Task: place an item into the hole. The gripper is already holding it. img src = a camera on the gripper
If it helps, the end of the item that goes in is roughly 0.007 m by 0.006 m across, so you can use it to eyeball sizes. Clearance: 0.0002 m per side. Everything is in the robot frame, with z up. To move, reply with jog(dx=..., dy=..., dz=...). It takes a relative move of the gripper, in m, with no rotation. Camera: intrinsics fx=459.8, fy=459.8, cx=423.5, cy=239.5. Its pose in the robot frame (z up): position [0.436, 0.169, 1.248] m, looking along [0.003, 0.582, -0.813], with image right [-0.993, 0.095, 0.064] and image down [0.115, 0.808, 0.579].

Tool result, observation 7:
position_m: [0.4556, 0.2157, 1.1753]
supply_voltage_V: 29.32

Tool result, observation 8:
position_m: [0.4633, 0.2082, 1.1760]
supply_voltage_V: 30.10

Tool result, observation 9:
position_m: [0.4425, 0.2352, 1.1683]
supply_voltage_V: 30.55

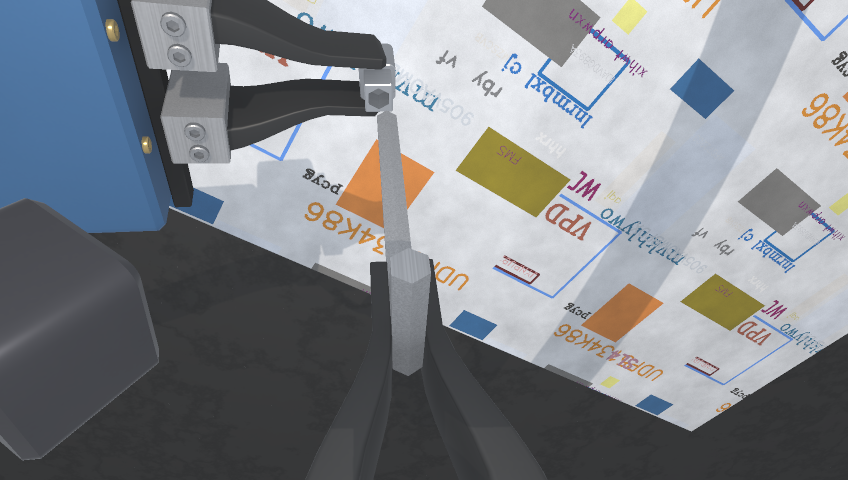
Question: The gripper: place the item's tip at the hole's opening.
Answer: jog(dx=0.0019, dy=-0.0047, dz=-0.0060)
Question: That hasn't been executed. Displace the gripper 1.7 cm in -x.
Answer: jog(dx=-0.0170, dy=0.0000, dz=0.0000)
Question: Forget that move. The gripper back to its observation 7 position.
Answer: jog(dx=0.0131, dy=-0.0195, dz=0.0070)
